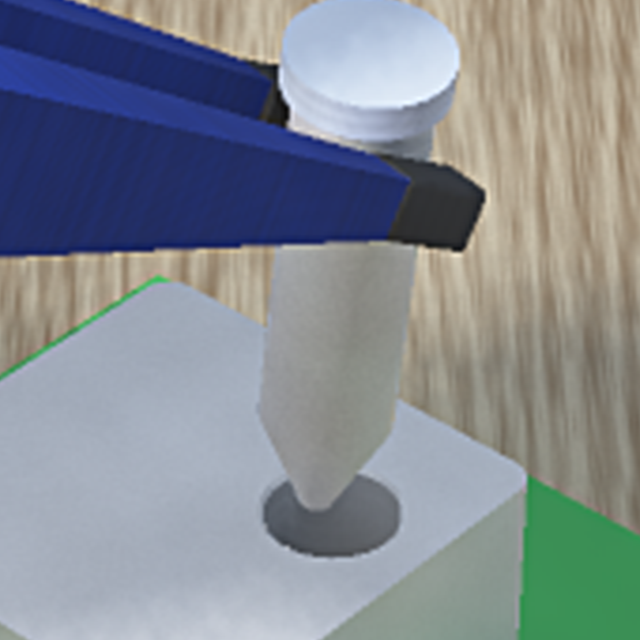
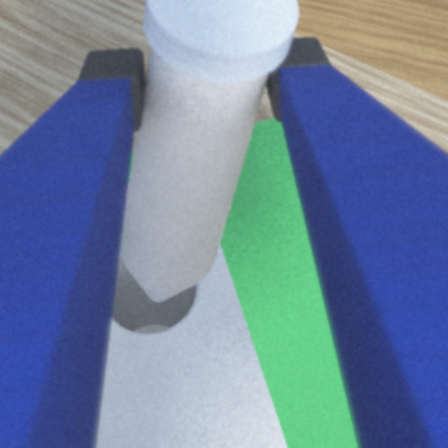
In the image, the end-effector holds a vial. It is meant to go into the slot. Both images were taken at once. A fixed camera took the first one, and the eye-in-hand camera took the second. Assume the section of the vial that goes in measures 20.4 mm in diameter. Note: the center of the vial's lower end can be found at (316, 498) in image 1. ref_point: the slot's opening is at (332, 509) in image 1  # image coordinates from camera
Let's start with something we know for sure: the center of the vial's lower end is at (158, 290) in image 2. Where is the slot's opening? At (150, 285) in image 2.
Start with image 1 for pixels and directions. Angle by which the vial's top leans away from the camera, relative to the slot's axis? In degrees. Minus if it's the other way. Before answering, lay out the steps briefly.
If it were straight, the vial would be seen about 51° from end-on
It's seen about 45° from end-on
Its top leans 51 - 45 = 6° closer to the camera, so its tip points farther from the camera
Final answer: -6
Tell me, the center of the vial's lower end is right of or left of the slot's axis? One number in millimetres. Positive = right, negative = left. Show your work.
Tip at (316, 498), slot at (332, 509)
Gap along the axis ≈ 5.7 mm
Pushed straight in, it lands at (315, 527)
Its miss has a component of 16.4 px left
Scale that way ≈ 6.54 px/mm
Offset = 16.4 / 6.54 = 2.5 mm
Final answer: -2.5
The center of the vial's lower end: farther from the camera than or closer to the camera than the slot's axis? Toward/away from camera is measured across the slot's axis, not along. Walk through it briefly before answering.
Image 1: tip at (316, 498), slot at (332, 509)
Image 2: tip at (158, 290), slot at (150, 285)
Let g be the gap along the axis, d the offset away from image 1's camera, and s the offset to the right in image 1
s ≈ -2.5 mm
In image 1 it looks 1.7 mm out along the axis: 0.77 g + 0.64 d = 1.7
In image 2 it looks 1.8 mm across the axis (right is positive): -0.79 d + 0.62 s = 1.8
Solving: g = 5.7 mm, d = -4.2 mm
Final answer: Closer
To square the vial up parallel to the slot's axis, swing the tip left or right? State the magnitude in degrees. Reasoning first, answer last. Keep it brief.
Tip at (316, 498)
50 mm back along its center line: (346, 254)
If it were straight, that would be at (320, 230)
The difference has a component of 26.3 px right
At about 6.96 px/mm, that's 26.3 / 6.96 = 3.8 mm
Its top leans asin(3.8 / 50) = 4° that way, so its tip points left
Final answer: 4° right
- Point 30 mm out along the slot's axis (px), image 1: (335, 354)
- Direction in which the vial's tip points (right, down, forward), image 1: [-0.13, 0.73, 0.67]
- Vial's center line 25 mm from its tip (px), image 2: (172, 225)
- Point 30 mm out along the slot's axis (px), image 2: (147, 208)
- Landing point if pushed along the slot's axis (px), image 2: (158, 304)
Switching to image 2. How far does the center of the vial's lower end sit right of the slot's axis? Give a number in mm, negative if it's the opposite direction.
1.8
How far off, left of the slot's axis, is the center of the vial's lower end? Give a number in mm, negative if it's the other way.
-1.8
